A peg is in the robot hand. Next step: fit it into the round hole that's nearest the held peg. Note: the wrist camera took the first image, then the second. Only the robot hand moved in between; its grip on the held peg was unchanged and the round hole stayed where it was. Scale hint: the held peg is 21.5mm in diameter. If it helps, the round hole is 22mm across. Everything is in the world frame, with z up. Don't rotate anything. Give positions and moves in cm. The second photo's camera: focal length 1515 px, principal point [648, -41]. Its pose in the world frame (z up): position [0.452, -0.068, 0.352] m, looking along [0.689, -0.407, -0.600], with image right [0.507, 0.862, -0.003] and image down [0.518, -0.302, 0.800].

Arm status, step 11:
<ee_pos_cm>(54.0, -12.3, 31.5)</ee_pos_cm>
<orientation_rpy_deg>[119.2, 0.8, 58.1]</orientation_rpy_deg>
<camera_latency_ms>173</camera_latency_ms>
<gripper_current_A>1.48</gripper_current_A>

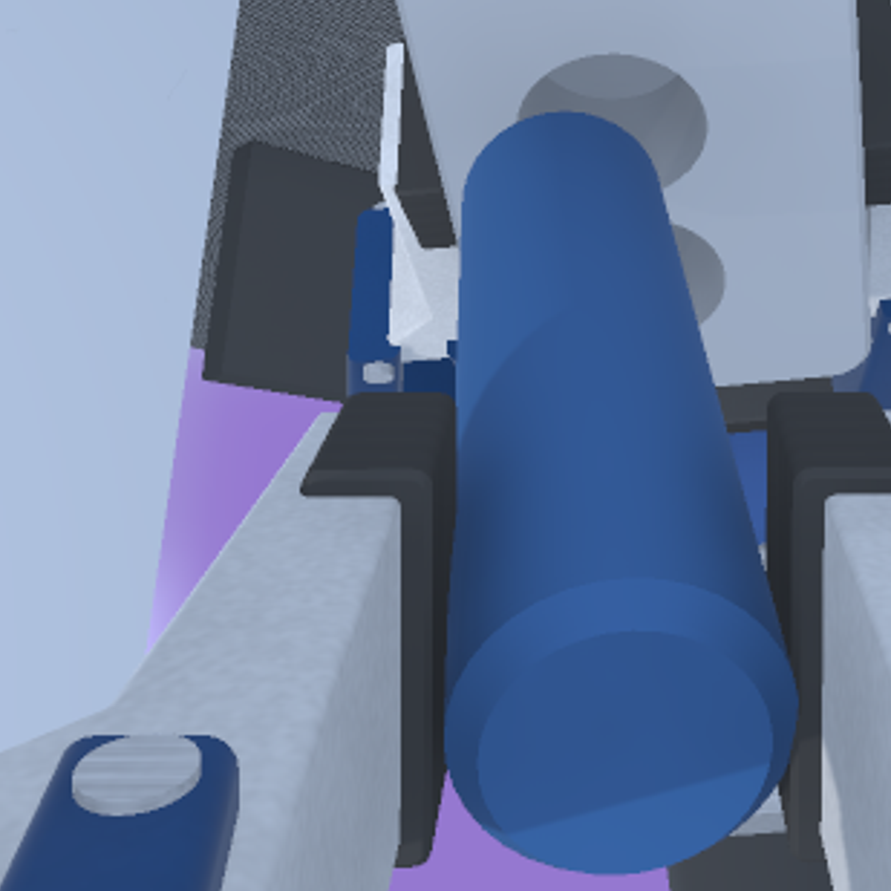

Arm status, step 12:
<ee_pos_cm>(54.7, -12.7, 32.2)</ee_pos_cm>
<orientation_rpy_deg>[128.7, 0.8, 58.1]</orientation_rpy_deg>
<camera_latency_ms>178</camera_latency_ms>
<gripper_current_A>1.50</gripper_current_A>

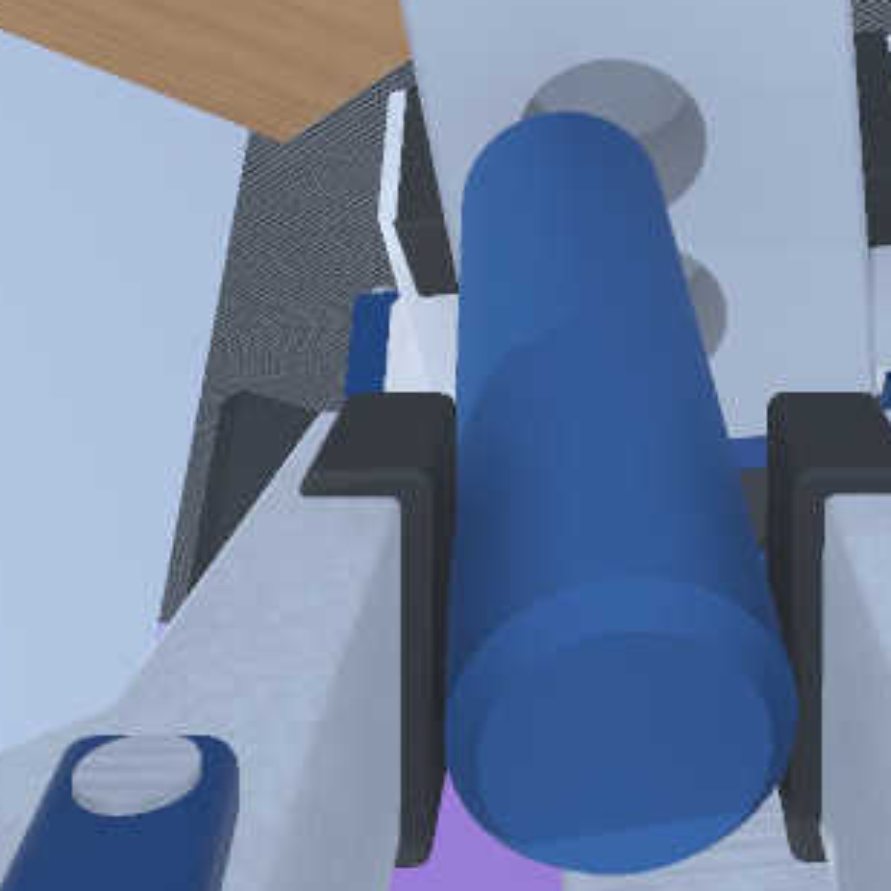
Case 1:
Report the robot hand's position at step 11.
(54.0, -12.3, 31.5)
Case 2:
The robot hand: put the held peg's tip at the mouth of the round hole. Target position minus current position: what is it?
(0.7, 0.2, -1.0)
